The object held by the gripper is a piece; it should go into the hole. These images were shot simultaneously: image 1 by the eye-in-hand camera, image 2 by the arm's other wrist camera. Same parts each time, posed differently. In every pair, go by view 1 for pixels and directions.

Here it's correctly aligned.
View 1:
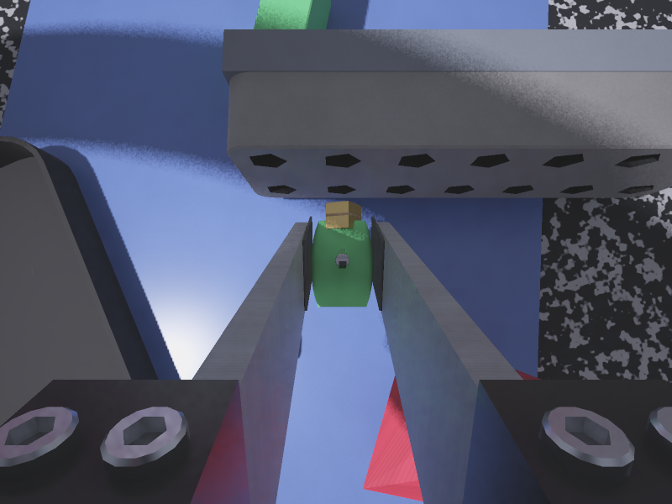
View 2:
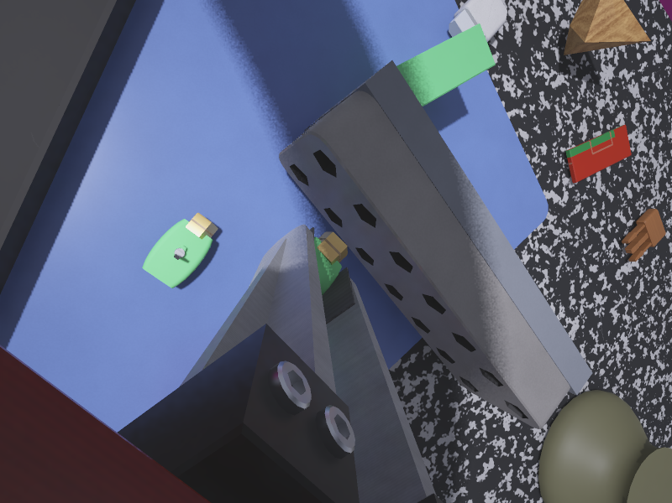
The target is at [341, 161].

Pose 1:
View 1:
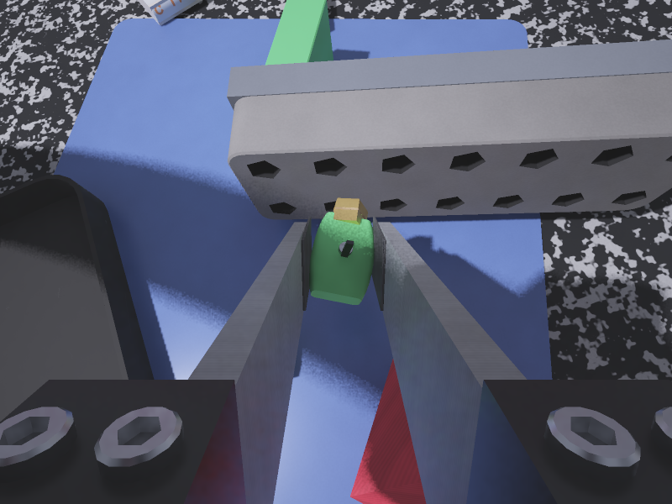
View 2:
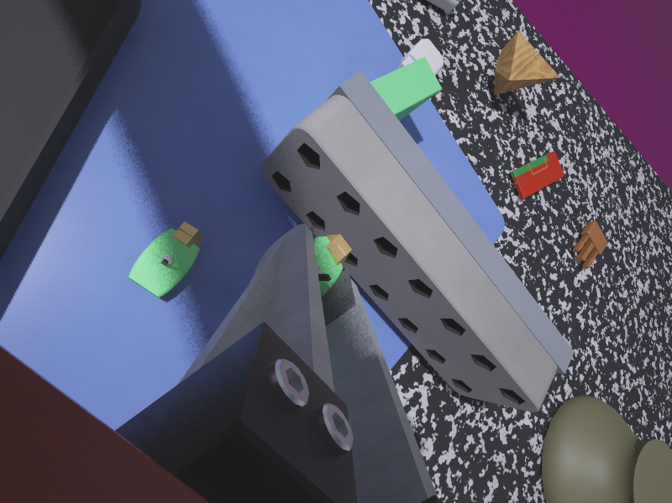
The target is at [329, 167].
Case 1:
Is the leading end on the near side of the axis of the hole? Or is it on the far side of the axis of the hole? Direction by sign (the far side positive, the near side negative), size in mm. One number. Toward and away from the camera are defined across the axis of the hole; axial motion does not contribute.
-6
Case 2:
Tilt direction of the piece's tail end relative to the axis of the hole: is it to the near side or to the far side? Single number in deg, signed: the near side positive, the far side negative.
6
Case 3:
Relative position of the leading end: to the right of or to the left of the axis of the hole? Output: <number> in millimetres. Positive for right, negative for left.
8
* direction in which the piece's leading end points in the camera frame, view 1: [0.15, -0.89, 0.44]

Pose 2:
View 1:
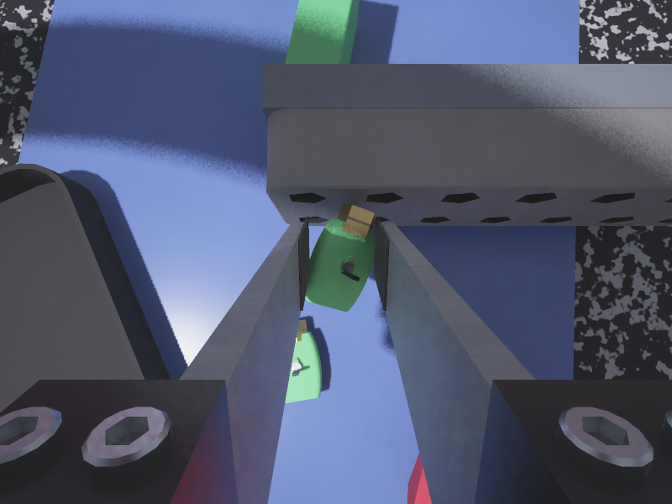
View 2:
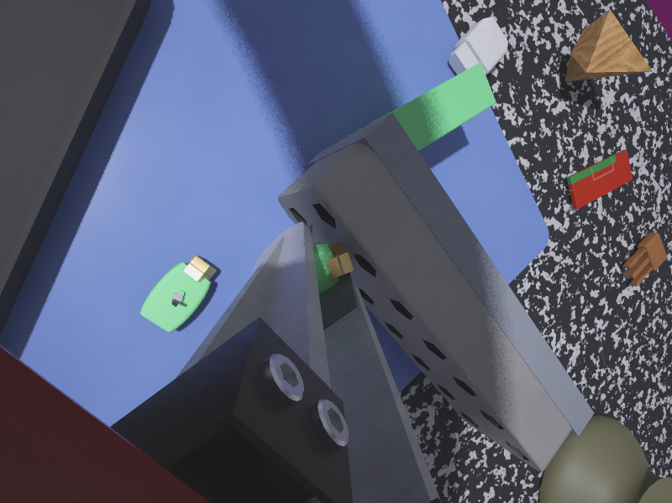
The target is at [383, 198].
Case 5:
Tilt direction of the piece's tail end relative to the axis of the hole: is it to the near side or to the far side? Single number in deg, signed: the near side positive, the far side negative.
-8
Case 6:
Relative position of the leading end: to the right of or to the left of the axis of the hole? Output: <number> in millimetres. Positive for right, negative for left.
-8
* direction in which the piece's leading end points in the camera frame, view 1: [0.35, -0.94, -0.05]

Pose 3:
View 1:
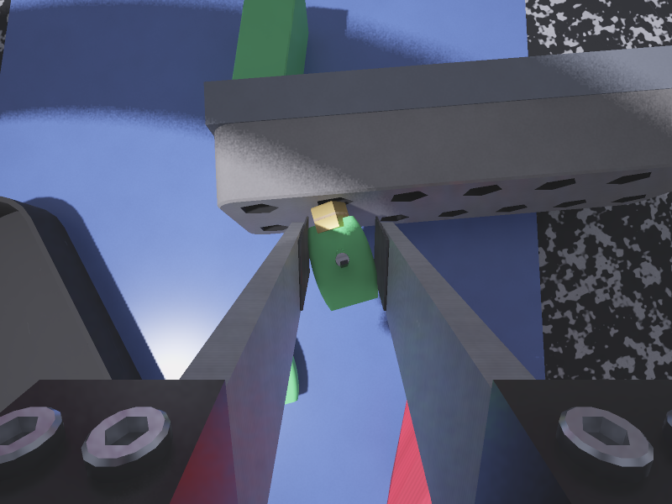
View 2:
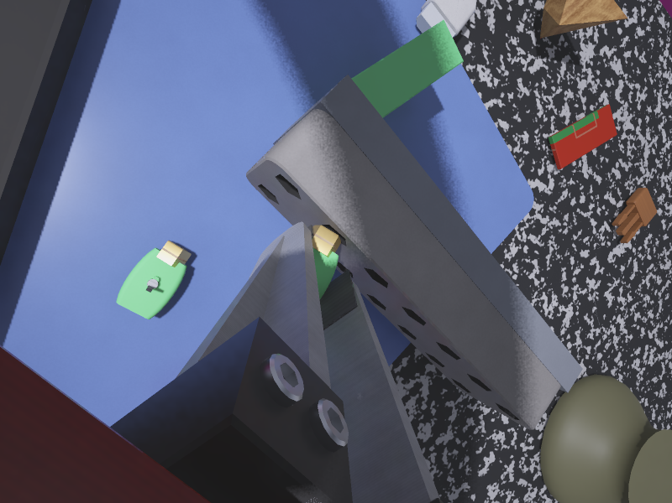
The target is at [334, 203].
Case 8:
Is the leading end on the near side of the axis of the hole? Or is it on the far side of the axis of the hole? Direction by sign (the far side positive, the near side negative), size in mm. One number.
-1
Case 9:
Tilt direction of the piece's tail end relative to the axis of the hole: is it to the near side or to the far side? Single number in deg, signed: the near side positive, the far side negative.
0
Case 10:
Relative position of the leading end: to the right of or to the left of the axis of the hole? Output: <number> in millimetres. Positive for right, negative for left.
-3
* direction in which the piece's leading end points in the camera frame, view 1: [-0.27, -0.95, 0.13]

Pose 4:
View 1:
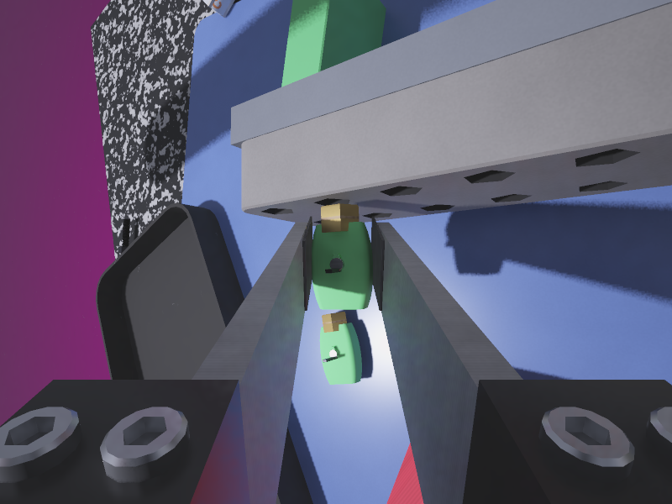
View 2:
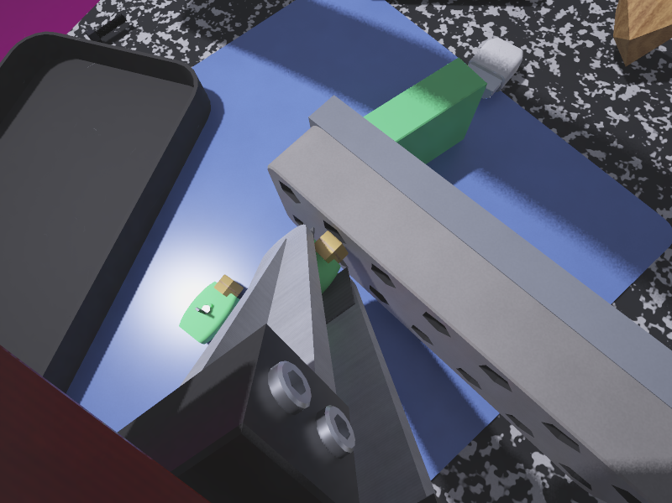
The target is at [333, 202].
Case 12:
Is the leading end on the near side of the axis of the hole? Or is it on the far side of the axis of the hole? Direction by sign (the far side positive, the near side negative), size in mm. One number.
-4
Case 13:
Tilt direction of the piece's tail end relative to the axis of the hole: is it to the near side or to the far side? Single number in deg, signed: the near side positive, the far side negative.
-4
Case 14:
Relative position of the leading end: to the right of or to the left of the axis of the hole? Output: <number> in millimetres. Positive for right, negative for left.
2
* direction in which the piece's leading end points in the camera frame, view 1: [-0.04, -1.00, 0.02]
